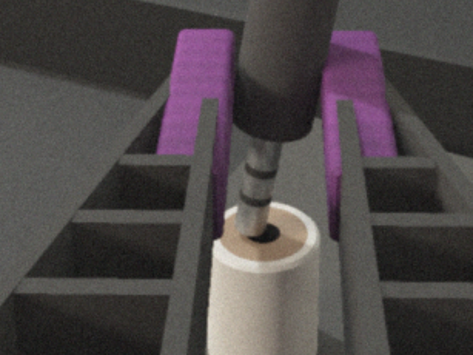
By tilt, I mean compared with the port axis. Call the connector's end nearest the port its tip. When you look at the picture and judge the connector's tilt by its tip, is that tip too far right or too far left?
The tip is too far left.

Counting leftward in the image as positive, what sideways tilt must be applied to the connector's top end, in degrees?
9°

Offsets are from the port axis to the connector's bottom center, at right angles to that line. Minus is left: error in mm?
-1.5 mm

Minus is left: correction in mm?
1.5 mm

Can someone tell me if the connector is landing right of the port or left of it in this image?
It's landing left of it.
